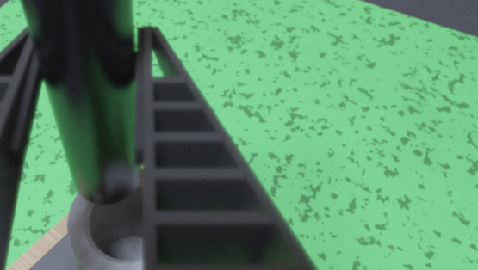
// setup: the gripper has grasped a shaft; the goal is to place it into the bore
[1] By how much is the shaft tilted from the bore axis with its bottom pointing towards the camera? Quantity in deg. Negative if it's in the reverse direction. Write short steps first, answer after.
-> If it were straight, the shaft would be seen about 30° from end-on
It's seen about 29° from end-on
Its rear end leans 30 - 29 = 1° nearer to the camera, so its bottom points further from the camera
Answer: -1
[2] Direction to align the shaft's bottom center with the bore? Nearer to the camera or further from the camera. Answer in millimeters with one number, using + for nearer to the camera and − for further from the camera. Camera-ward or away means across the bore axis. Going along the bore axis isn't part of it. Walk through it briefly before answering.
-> Bottom at (107, 174), bore at (127, 218)
Gap along the axis ≈ 10.3 mm
Pushed straight in, it lands at (110, 192)
Its miss has a component of 28.1 px further from the camera
Scale that way ≈ 3.19 px/mm
Offset = 28.1 / 3.19 = 8.8 mm
Answer: 8.8
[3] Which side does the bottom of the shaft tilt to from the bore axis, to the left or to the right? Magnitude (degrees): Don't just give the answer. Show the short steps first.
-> Bottom at (107, 174)
50 mm back along its center line: (87, 51)
If it were straight, that would be at (90, 47)
The difference has a component of 3.3 px to the left
At about 5.02 px/mm, that's 3.3 / 5.02 = 0.7 mm
Its rear end leans asin(0.7 / 50) = 1° that way, so its bottom points to the right
Answer: right, 1°
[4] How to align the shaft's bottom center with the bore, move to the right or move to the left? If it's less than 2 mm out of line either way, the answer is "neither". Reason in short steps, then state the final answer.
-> Bottom at (107, 174), bore at (127, 218)
Gap along the axis ≈ 10.3 mm
Pushed straight in, it lands at (110, 192)
Its miss has a component of 14.3 px to the left
Scale that way ≈ 3.44 px/mm
Offset = 14.3 / 3.44 = 4.2 mm
Answer: right
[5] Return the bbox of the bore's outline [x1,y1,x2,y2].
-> [88, 183, 166, 257]
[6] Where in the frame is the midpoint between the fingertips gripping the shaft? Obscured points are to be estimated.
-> (93, 35)
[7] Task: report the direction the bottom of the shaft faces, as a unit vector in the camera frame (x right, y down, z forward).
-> [0.02, 0.67, 0.74]
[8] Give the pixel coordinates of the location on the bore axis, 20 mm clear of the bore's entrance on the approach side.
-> (124, 183)
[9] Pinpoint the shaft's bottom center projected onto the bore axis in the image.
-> (126, 201)
